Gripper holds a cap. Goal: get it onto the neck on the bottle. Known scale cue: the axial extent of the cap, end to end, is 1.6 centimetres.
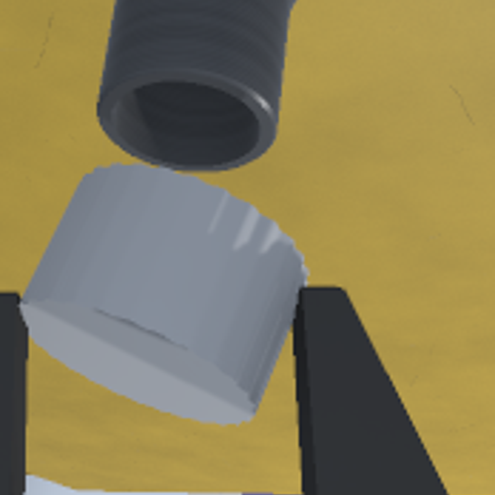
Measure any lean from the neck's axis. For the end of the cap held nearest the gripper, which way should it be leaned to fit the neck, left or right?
right

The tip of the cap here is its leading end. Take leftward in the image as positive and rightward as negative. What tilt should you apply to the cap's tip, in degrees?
15.2°

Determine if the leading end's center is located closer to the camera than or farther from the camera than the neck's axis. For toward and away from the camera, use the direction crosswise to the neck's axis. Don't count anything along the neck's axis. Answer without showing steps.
closer
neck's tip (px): (185, 127)
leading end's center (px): (190, 240)
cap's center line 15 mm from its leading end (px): (137, 359)
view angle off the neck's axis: 57.5 deg
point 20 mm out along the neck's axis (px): (163, 285)
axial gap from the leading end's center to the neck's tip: 15 mm
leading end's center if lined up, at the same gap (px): (170, 240)
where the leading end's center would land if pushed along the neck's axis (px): (205, 125)
